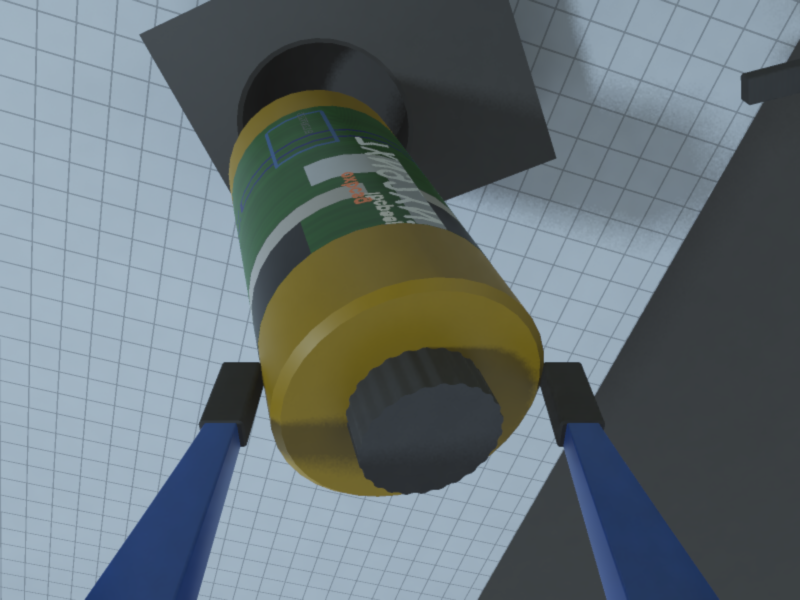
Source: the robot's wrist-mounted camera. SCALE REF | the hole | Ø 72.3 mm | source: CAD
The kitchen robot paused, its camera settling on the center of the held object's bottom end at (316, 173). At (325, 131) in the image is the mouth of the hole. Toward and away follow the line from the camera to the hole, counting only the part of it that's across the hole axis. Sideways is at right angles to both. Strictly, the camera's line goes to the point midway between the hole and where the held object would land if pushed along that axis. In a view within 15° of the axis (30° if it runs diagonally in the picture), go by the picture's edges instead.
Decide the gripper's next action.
Swing the held object's tail end 16.5° to the left, pivoting on its leading end. Move the held object 4.3 mm nearer to the camera. Then push it straight in.
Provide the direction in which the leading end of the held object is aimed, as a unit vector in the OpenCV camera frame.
[-0.28, -0.55, 0.79]
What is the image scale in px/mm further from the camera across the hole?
2.2
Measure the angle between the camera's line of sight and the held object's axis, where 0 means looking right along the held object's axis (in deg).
25.1
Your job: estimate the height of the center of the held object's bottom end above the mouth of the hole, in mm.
40.3
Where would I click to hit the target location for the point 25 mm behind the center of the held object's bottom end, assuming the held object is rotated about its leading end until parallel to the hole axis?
(308, 198)
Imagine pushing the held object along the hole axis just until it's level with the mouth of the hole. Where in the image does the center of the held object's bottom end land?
(326, 142)
